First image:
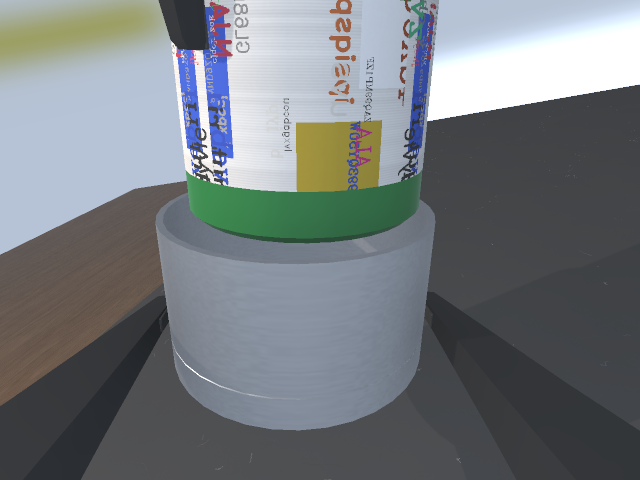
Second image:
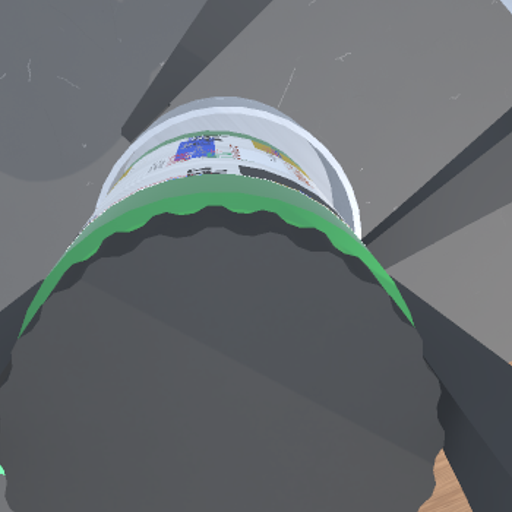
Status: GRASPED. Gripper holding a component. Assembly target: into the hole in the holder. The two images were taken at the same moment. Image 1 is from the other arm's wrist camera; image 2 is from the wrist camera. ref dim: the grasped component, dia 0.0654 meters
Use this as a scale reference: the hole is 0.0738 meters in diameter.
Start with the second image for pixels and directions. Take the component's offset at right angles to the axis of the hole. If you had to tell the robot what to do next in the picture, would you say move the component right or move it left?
I'd say move it right.

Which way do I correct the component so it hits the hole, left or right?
right

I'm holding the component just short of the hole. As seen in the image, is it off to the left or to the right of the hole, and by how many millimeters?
To the left, 4 mm
